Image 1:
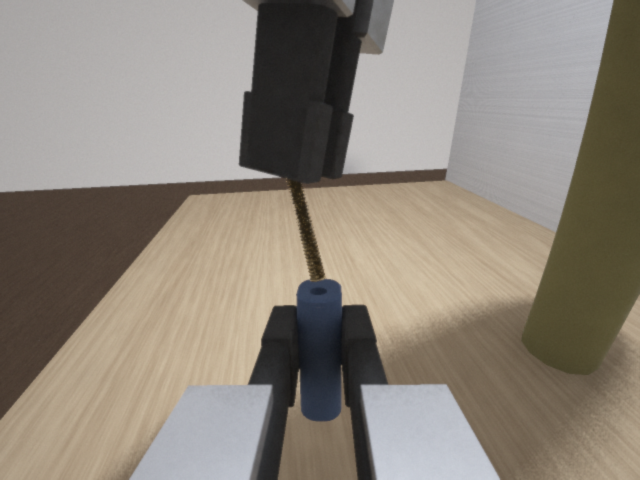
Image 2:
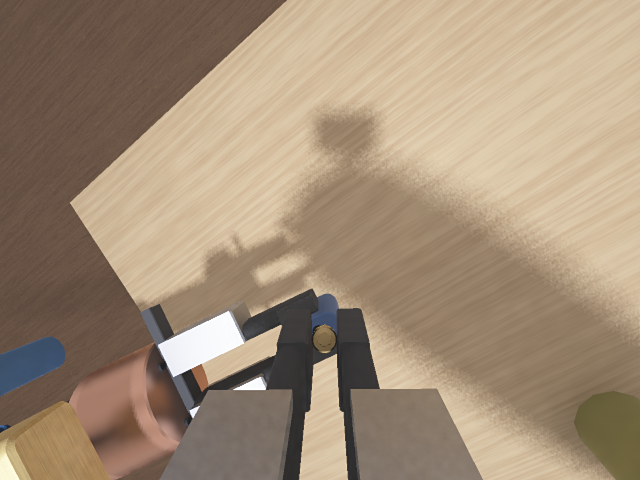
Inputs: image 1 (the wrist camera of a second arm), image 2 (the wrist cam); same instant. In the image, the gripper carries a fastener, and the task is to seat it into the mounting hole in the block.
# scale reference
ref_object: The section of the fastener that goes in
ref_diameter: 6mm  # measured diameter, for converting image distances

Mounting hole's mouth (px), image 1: [318, 291]
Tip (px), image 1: [318, 279]
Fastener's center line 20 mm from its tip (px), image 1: [305, 225]
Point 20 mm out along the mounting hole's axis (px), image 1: [317, 236]
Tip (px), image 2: [324, 330]
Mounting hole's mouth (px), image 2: [318, 331]
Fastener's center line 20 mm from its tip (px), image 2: [324, 333]
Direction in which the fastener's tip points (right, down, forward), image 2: [0.01, 0.23, 0.97]
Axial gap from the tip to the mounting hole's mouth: 3.2 mm
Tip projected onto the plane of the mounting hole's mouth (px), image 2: [324, 328]
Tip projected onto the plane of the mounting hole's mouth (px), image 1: [318, 287]
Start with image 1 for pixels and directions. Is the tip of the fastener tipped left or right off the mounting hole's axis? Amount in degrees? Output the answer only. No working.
12 degrees right
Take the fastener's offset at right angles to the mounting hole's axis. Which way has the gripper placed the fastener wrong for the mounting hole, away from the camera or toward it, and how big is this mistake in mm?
Away from the camera, 3.2 mm.
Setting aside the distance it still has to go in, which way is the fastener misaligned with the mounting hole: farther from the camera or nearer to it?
Farther
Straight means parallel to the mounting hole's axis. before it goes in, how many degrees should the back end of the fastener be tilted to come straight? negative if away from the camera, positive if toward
+7°
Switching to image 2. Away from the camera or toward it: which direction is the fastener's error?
Toward the camera.
